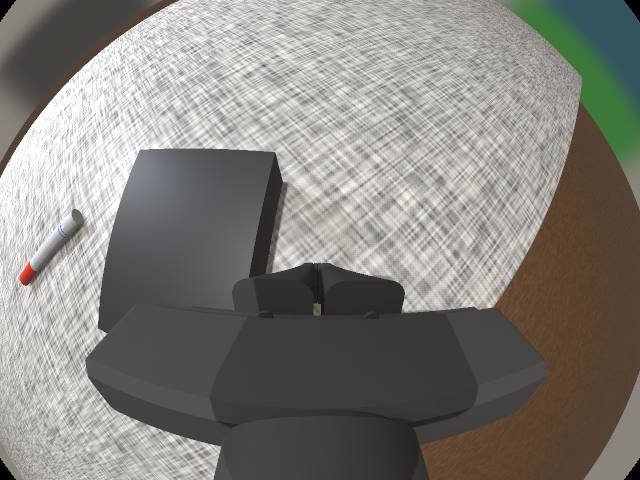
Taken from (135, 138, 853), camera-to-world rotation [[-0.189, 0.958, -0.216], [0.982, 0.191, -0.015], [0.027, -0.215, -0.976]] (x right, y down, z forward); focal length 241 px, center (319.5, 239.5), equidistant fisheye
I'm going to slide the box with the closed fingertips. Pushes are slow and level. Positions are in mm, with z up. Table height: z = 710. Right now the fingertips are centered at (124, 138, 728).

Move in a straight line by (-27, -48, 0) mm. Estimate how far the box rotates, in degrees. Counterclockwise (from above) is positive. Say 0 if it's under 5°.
10

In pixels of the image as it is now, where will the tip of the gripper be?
(243, 206)

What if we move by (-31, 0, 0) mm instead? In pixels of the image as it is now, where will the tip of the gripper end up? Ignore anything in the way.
(328, 216)

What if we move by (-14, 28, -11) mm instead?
(368, 258)
